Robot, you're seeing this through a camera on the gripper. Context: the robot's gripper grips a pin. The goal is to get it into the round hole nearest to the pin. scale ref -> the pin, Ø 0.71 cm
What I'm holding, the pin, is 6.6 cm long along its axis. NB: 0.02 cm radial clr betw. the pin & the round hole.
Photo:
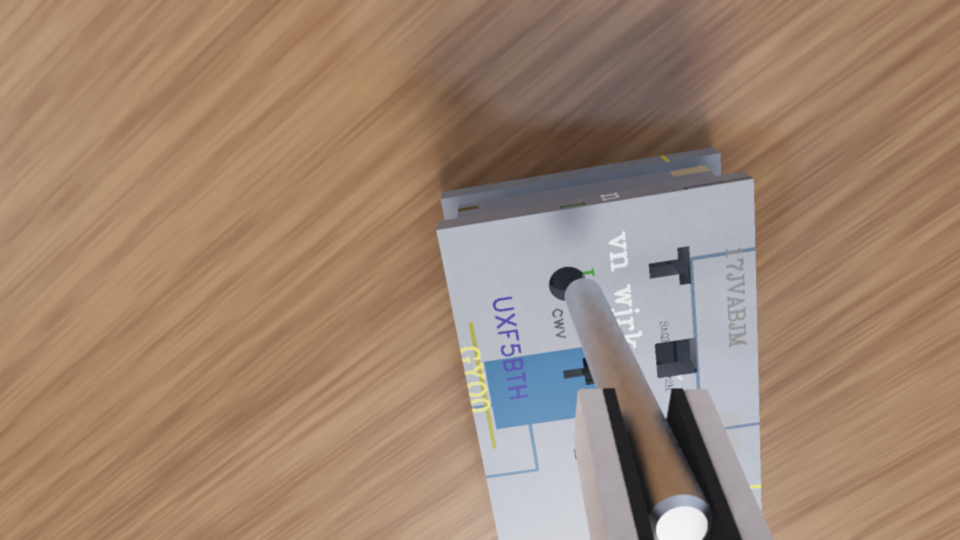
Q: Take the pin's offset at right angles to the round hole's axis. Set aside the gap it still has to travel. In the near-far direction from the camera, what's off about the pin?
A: It's too near the camera.
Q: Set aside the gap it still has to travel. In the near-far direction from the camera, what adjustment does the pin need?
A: Move it farther from the camera.
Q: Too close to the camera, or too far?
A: Too close.
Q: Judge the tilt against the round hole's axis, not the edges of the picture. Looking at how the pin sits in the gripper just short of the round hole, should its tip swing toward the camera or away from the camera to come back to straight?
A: Its tip should swing 2° toward the camera.
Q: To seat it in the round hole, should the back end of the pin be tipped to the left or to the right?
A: left
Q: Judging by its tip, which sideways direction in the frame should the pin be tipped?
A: Right
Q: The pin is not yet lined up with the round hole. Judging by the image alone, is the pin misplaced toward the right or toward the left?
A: Toward the right
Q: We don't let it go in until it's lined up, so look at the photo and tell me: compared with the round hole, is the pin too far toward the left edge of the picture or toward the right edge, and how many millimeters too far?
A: Toward the right edge, 2.2 mm
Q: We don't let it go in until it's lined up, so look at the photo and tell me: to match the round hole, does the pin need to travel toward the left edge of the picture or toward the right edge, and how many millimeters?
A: Toward the left edge, 2.2 mm
